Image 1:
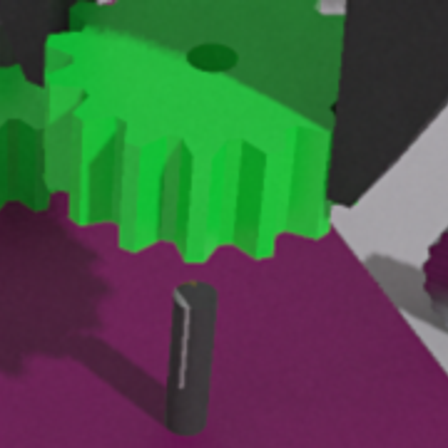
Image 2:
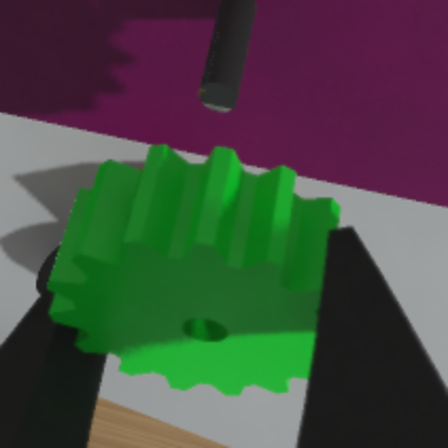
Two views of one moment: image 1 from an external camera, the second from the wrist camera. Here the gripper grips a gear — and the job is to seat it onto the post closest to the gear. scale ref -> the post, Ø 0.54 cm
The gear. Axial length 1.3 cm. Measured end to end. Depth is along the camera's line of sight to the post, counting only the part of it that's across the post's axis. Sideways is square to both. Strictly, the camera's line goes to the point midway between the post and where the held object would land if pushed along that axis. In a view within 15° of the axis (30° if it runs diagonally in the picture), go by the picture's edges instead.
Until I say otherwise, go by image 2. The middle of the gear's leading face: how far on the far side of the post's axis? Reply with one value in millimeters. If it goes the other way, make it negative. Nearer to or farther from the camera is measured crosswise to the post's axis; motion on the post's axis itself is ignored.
2.2
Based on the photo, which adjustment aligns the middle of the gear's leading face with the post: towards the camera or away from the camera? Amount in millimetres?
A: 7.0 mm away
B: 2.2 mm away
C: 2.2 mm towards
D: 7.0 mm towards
C
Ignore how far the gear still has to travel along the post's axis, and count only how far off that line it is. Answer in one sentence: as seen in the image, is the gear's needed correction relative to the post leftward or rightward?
Its needed correction is leftward.
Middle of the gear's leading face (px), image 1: [203, 162]
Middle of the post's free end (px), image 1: [195, 295]
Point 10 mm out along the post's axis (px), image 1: [201, 227]
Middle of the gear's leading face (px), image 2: [222, 242]
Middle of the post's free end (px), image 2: [217, 97]
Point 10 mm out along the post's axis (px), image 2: [205, 150]
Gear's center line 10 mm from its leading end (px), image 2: [209, 306]
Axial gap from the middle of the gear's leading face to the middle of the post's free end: 22.6 mm
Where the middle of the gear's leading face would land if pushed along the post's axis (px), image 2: [246, 117]
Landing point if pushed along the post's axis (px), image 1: [190, 321]
